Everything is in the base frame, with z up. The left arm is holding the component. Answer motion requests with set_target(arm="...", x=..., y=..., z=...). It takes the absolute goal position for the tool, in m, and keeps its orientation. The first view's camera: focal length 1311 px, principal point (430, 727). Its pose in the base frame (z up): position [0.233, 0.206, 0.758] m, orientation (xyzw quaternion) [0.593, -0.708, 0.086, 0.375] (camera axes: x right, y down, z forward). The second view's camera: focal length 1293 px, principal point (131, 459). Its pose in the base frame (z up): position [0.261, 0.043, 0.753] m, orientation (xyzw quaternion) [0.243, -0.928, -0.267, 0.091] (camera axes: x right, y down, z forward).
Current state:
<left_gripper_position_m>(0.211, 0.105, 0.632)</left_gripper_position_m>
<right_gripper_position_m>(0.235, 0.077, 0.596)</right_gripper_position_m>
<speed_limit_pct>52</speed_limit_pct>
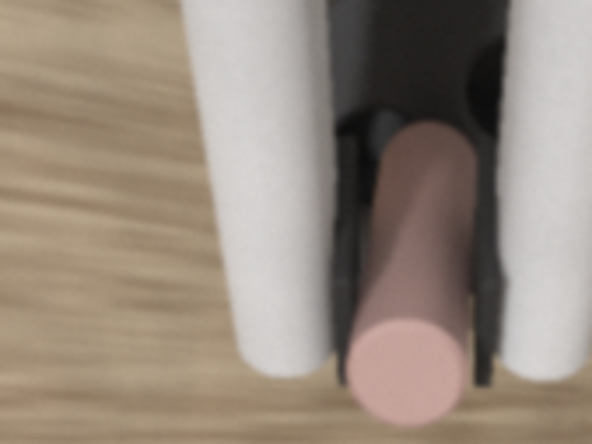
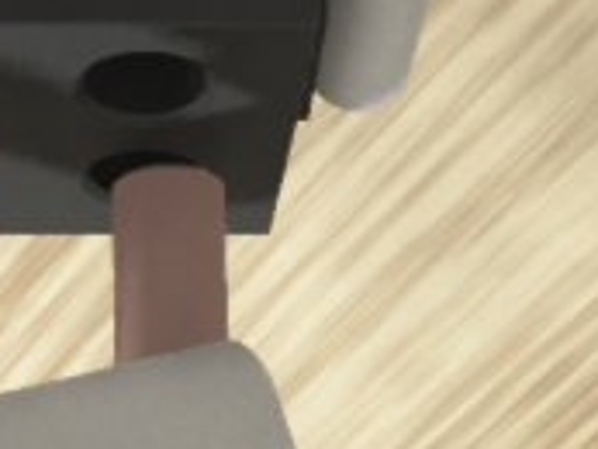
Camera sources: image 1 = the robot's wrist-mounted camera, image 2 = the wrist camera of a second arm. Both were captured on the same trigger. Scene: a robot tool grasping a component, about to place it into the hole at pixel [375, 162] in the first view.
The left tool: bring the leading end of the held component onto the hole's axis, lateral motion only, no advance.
set_target(arm="left", x=0.211, y=0.111, z=0.627)
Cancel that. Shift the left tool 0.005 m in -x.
set_target(arm="left", x=0.206, y=0.105, z=0.632)
